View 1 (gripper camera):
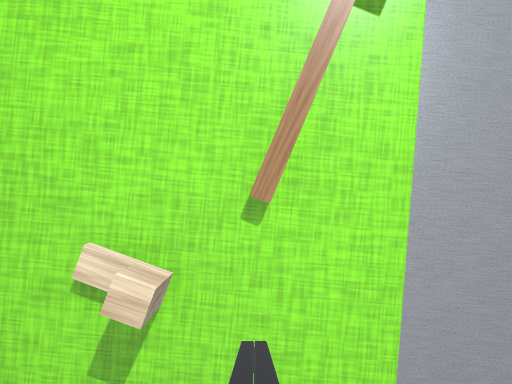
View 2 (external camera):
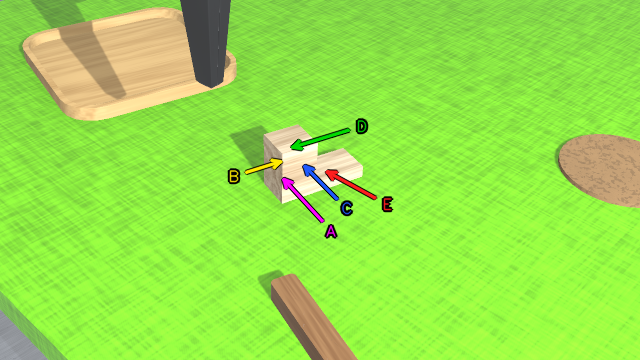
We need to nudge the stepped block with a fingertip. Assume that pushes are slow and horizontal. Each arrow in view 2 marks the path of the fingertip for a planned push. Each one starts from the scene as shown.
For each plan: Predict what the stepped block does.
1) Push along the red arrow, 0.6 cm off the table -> It slides, and turns counterclockwise by about 25° (seen from above).
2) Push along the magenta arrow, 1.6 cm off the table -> It slides, and turns clockwise by about 25° (seen from above).
